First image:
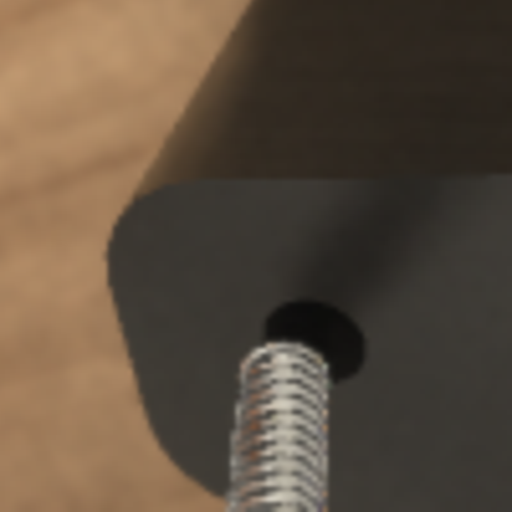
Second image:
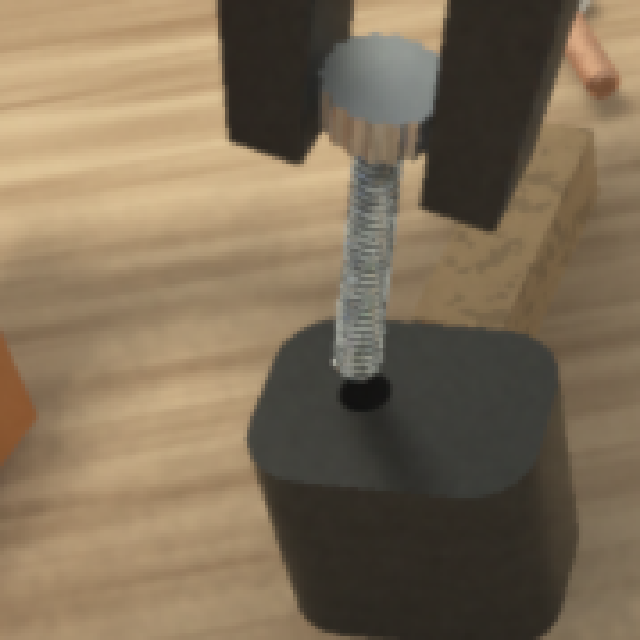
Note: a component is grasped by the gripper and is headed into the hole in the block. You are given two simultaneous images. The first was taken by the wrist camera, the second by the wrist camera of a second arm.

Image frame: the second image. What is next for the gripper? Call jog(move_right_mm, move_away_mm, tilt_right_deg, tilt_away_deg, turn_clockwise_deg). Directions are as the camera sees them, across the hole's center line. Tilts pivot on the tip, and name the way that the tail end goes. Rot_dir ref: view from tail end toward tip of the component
jog(0.1, -0.7, -12, 8, 0)

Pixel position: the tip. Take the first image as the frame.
[284, 373]

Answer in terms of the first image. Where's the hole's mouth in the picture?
[314, 342]

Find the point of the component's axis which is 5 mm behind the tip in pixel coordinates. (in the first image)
[279, 447]

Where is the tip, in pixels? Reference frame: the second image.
[356, 363]

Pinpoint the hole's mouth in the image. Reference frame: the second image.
[364, 392]

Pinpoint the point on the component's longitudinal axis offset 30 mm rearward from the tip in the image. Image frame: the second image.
[382, 112]

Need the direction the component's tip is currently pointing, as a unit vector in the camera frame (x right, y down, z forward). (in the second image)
[-0.17, 0.57, 0.80]

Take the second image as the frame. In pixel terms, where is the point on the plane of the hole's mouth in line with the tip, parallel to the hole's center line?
[362, 387]

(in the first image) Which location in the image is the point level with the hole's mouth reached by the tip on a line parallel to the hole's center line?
[303, 332]

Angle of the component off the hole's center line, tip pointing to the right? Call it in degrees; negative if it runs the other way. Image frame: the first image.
-13

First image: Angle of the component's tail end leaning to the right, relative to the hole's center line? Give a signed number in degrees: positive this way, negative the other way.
13
